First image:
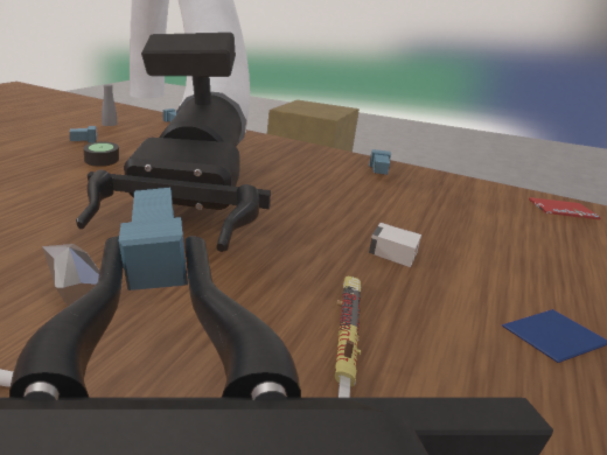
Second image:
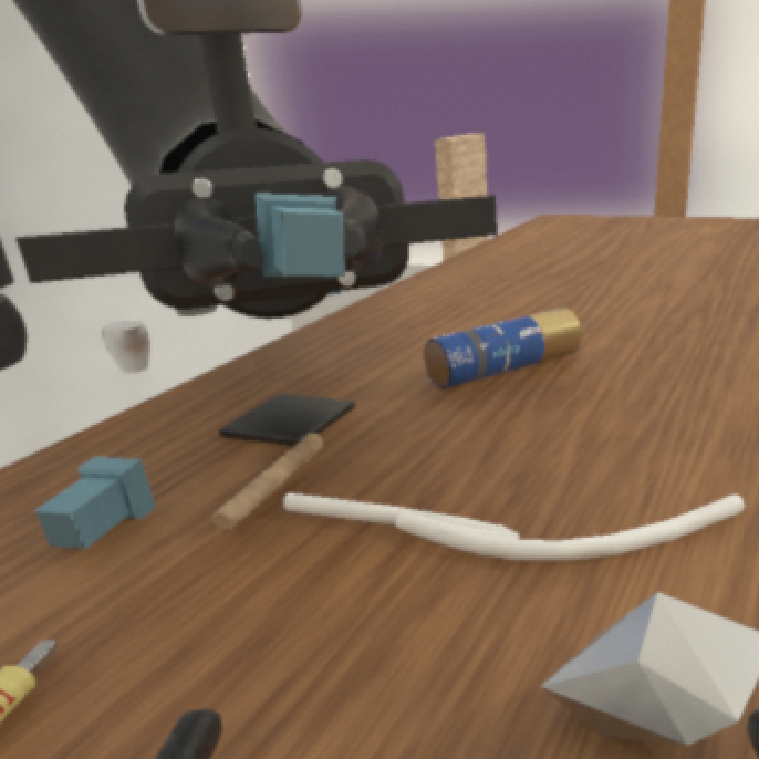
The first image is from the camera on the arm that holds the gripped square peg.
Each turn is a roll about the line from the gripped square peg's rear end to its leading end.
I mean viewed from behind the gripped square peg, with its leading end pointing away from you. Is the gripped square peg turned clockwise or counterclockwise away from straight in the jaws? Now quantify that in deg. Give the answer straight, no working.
7 degrees counterclockwise
